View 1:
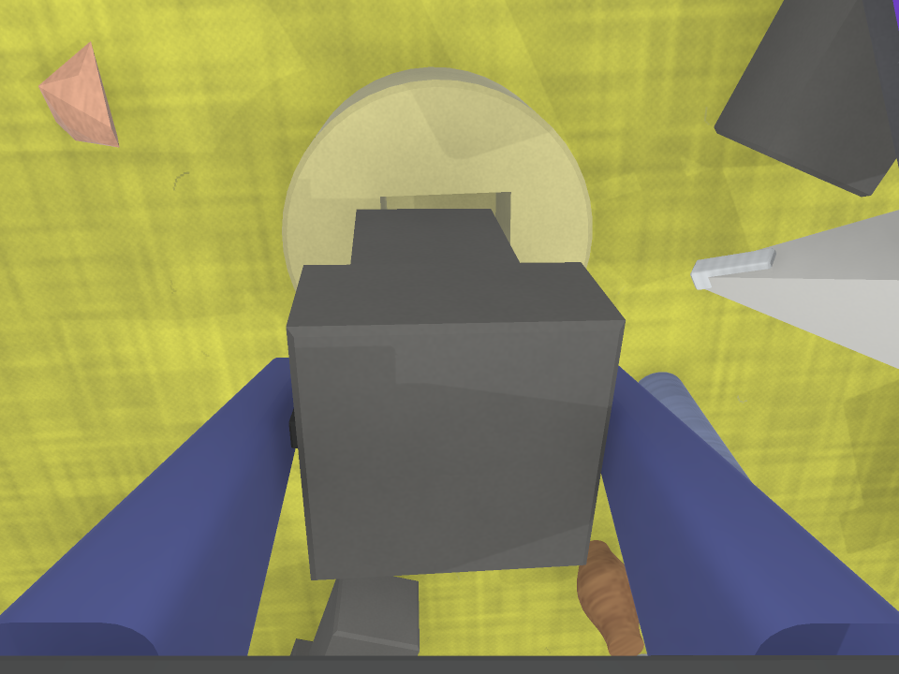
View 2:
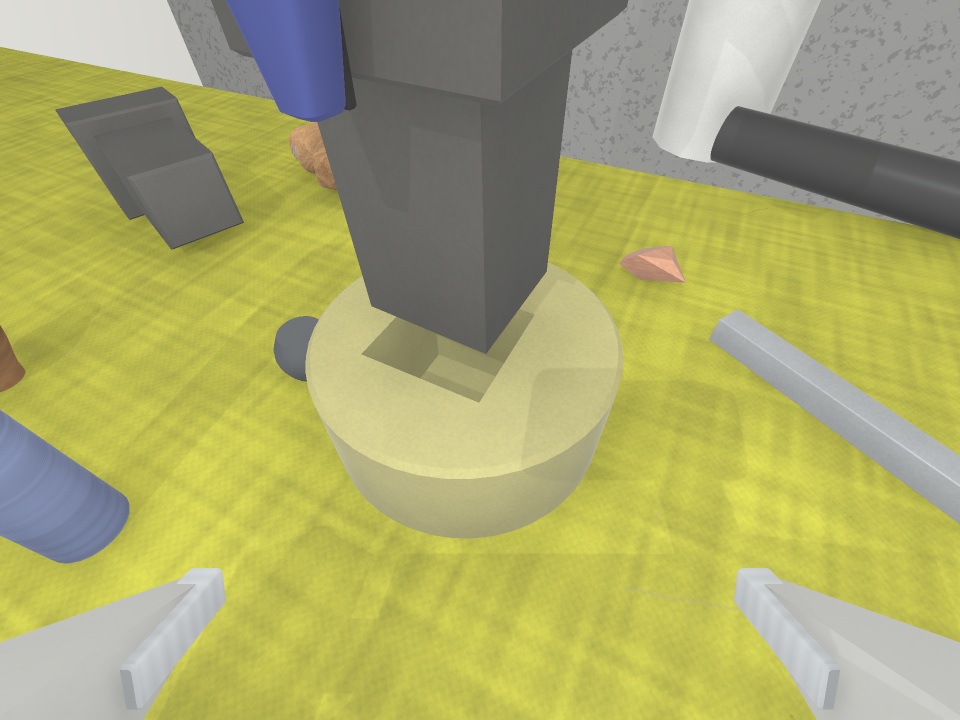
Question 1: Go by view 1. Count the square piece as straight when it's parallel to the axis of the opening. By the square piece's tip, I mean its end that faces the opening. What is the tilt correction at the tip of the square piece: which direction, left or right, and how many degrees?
Right, 2°
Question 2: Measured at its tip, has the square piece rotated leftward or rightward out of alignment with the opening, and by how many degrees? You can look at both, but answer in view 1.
Leftward, 2°
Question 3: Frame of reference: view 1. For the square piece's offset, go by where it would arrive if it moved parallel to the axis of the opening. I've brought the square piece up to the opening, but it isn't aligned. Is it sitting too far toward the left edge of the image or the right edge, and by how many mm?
The left edge, 6.3 mm
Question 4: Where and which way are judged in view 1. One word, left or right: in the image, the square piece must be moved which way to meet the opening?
right
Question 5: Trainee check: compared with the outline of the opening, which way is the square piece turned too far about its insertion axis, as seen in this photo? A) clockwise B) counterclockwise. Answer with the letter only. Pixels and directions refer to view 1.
A
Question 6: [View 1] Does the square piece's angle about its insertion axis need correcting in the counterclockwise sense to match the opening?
Yes.
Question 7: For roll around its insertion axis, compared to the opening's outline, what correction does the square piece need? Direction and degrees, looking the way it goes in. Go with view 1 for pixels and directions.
Counterclockwise 3°
